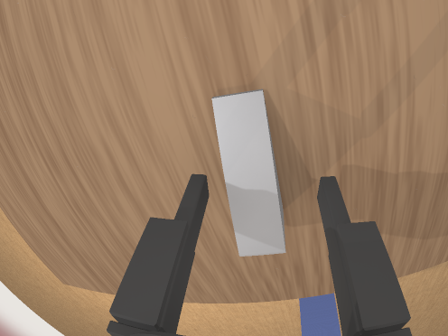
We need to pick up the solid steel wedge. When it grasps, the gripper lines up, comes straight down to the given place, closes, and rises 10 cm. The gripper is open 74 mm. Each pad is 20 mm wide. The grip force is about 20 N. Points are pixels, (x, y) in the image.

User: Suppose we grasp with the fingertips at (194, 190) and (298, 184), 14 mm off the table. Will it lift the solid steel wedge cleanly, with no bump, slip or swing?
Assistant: Yes
